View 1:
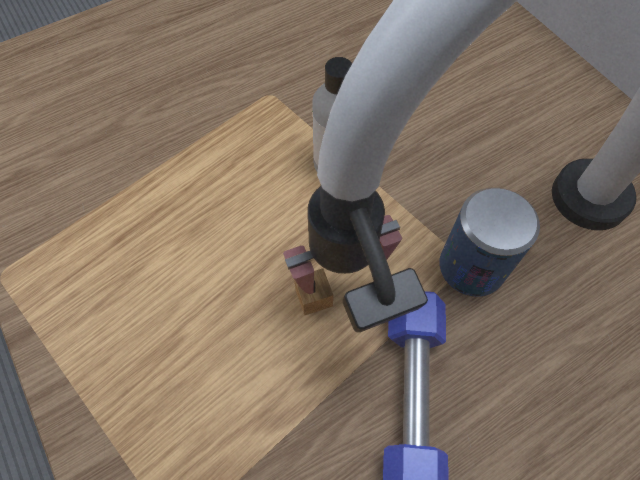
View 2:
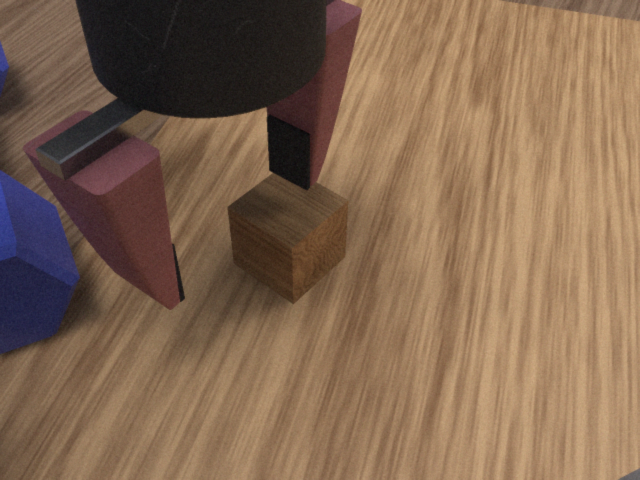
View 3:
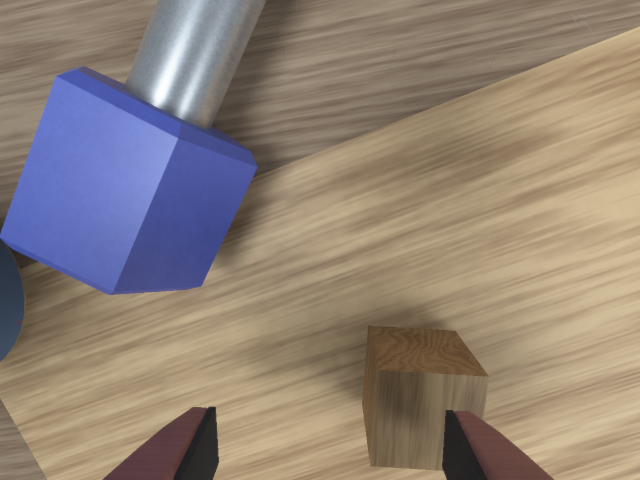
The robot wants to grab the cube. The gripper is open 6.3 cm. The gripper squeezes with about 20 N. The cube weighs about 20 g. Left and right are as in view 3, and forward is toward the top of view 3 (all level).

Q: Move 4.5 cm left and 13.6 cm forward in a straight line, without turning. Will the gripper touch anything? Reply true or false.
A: true
